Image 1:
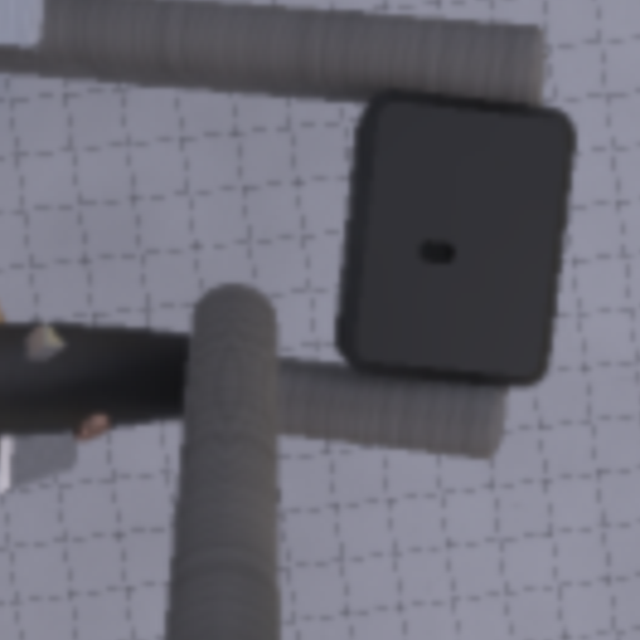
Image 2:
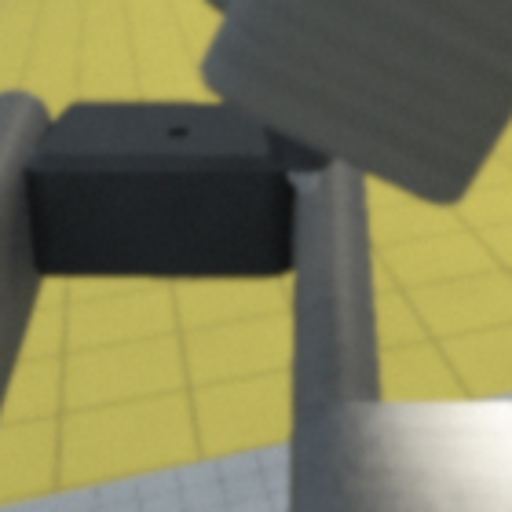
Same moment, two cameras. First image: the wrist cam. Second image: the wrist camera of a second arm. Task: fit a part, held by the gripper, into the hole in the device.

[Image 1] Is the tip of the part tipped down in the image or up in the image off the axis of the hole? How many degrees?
Down, 2.8 degrees
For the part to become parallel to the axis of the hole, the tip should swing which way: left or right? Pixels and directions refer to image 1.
Left
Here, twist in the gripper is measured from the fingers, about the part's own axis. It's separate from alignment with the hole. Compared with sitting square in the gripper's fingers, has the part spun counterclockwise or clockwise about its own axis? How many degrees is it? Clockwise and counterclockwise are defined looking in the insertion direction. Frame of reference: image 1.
Unclear from this view: somewhere between 14.0 degrees counterclockwise and 49.0 degrees counterclockwise. A closer look or another angle would help.
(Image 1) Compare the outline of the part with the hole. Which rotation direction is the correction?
Clockwise
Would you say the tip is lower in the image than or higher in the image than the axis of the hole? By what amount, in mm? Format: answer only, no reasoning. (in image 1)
Lower, 14.1 mm
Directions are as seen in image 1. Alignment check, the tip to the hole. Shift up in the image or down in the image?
Up
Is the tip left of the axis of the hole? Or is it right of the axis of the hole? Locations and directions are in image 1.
Left
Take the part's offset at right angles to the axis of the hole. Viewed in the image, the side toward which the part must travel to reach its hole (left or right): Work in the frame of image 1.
Right
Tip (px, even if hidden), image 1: (252, 373)
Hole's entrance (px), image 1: (436, 252)
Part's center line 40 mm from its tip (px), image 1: (16, 379)
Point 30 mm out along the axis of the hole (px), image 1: (476, 248)
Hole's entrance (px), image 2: (178, 132)
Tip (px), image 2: (303, 181)
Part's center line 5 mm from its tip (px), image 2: (303, 154)
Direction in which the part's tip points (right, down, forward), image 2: [-0.03, 0.56, 0.83]
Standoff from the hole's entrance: 1.1 mm
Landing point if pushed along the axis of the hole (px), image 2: (303, 190)
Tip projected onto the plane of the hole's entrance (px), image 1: (252, 372)
